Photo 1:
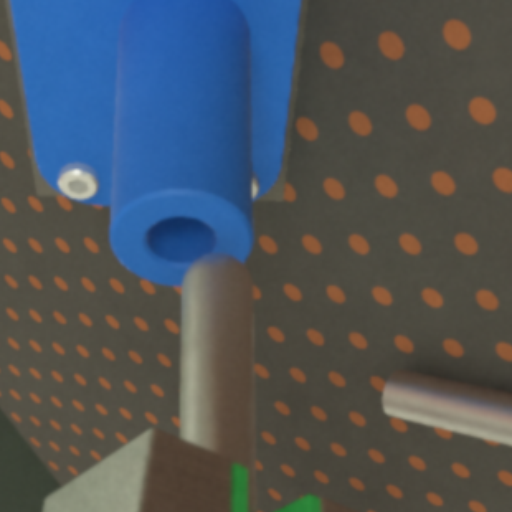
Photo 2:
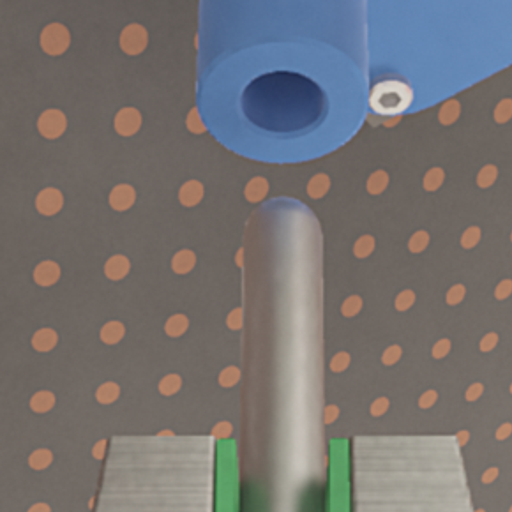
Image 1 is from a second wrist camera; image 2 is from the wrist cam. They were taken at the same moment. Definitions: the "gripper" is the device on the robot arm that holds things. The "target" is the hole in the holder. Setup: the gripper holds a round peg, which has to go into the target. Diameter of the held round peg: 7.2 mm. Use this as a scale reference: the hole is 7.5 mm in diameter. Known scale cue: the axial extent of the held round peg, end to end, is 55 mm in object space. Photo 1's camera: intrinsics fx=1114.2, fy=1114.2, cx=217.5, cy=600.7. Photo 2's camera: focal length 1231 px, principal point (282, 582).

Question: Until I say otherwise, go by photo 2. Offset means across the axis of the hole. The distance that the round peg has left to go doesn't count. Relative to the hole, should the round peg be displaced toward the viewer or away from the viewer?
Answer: Toward the viewer
